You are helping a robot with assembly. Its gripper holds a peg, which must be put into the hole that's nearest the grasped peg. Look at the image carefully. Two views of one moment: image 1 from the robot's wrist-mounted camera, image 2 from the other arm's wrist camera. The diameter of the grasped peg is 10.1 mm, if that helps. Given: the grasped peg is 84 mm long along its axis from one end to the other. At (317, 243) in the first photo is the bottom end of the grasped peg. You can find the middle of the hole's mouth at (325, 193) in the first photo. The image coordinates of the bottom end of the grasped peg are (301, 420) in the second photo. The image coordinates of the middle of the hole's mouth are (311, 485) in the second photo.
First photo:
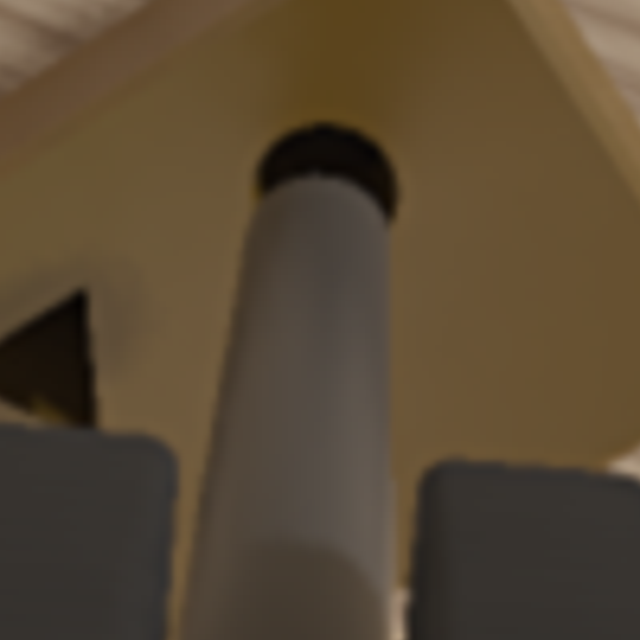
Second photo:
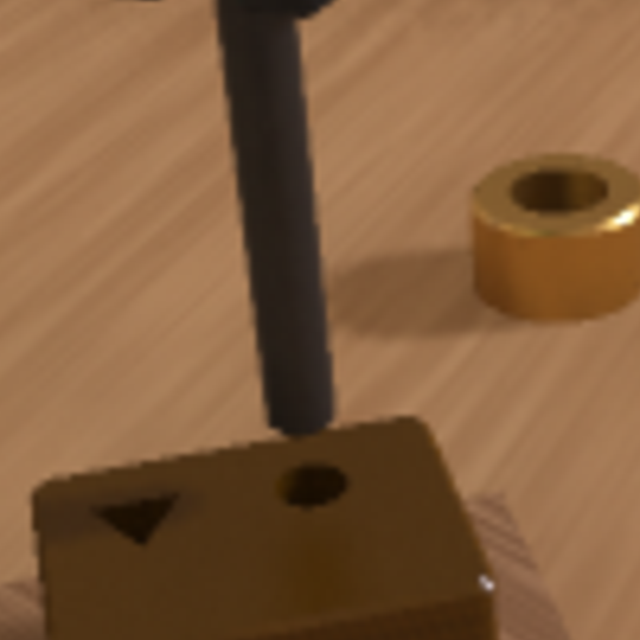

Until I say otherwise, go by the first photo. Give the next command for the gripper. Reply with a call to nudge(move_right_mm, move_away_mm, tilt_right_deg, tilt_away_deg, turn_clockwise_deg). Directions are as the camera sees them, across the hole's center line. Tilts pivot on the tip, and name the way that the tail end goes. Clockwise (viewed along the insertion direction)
nudge(0.3, -0.2, 0, 0, 0)
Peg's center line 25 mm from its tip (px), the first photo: (306, 375)
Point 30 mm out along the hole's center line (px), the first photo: (314, 336)
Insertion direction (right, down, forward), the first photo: [0.00, -0.29, 0.96]
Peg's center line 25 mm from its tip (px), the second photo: (284, 264)
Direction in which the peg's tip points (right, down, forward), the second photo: [0.07, 0.82, 0.57]
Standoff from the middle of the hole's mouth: 11.2 mm
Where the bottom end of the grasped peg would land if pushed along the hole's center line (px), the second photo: (309, 485)
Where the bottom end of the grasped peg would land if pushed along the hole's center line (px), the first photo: (321, 195)
